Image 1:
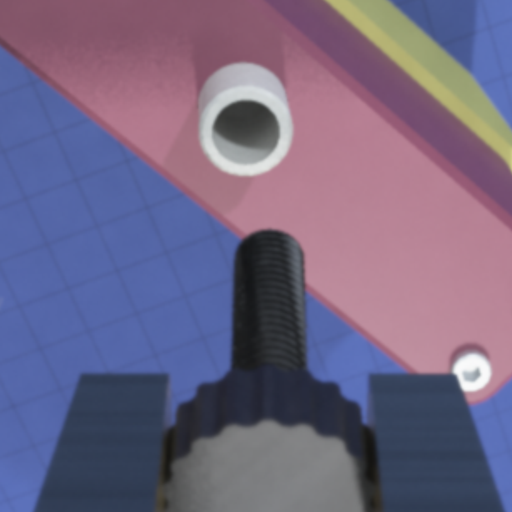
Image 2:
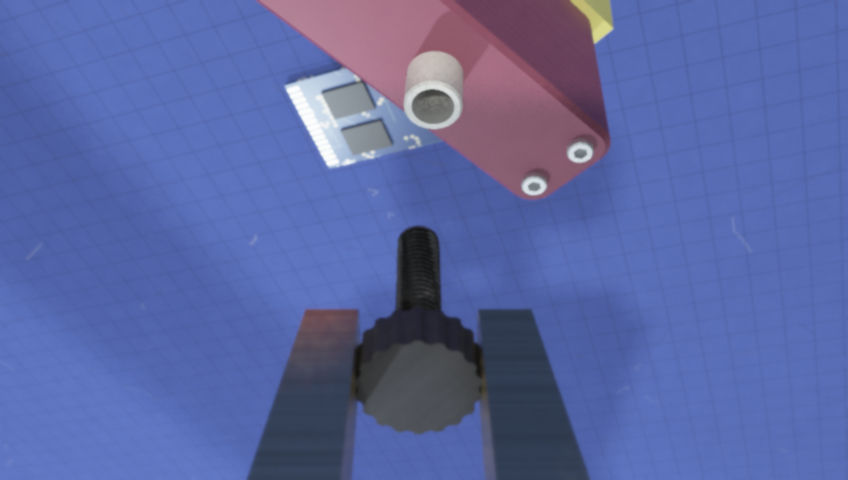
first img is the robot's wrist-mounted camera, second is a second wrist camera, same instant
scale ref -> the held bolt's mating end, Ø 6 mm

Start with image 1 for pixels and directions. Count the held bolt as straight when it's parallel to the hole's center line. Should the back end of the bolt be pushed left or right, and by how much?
Right, 4°
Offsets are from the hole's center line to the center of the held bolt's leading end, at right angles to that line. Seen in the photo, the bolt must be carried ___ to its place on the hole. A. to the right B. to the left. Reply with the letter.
B
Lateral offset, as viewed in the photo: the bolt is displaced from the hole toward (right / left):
Right
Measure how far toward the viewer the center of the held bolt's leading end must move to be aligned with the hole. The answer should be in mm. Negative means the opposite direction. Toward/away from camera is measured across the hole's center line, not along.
0
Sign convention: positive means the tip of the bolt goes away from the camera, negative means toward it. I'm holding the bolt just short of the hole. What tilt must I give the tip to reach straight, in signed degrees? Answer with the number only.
11
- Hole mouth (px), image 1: (246, 132)
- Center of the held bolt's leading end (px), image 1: (269, 256)
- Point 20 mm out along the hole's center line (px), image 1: (254, 201)
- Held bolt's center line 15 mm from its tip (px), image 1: (269, 369)
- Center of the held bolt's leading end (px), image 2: (418, 242)
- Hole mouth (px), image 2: (432, 106)
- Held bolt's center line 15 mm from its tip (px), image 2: (418, 310)
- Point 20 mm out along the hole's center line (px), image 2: (427, 187)
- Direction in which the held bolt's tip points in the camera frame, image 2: [0.00, -0.56, 0.83]
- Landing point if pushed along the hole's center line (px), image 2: (428, 105)
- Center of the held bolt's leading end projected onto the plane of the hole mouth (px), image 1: (252, 135)
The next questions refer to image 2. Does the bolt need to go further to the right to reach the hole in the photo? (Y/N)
Y
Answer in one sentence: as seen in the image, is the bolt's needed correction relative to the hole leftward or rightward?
Its needed correction is rightward.
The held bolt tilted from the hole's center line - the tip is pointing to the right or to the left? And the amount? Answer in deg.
2° left
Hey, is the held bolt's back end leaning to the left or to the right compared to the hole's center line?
Right
